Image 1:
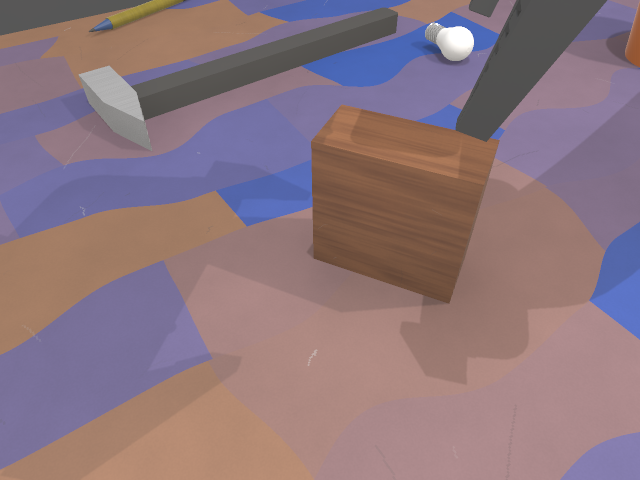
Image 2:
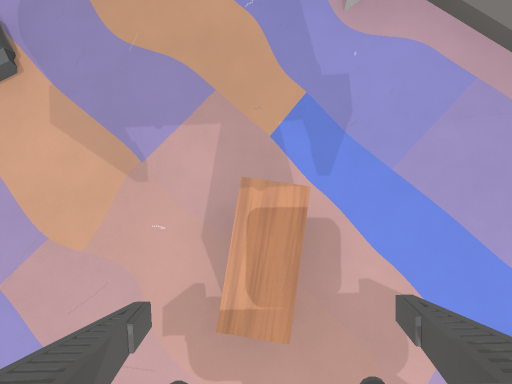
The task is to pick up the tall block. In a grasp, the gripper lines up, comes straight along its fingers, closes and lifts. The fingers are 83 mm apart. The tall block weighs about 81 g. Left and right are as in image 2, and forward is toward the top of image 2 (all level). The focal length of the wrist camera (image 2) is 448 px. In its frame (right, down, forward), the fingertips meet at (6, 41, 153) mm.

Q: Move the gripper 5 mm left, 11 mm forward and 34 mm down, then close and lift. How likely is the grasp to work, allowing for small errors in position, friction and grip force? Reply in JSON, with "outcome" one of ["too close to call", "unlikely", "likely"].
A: {"outcome": "too close to call"}
